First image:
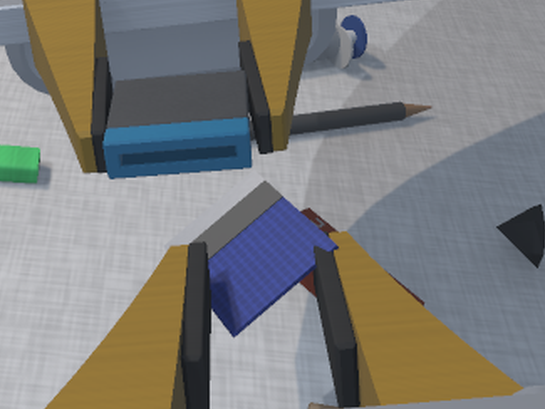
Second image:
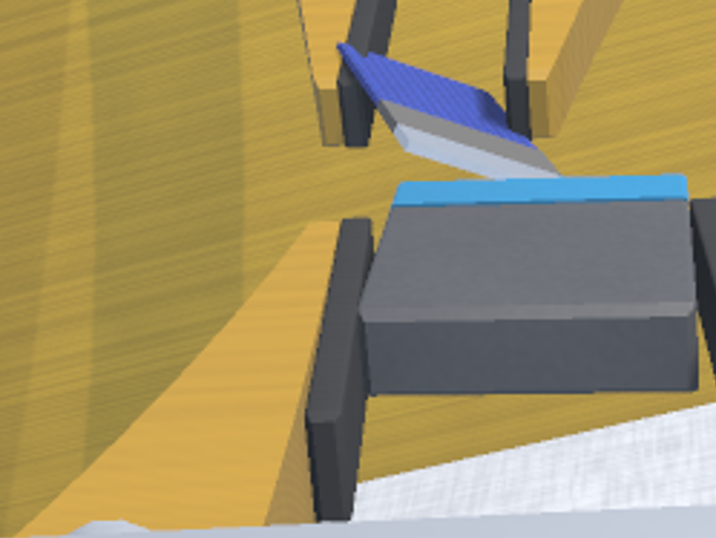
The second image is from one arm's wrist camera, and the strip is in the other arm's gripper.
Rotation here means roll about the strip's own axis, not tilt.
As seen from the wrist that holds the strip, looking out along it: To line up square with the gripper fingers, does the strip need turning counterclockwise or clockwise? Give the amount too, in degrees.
Clockwise, 29 degrees

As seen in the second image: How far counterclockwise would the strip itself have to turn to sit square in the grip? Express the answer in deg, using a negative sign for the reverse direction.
29

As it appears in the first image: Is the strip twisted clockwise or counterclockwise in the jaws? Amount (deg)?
Counterclockwise, 29 degrees

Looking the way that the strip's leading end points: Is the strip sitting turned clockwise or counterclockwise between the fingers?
Counterclockwise

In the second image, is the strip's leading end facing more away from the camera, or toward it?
Toward

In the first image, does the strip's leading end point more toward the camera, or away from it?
Away
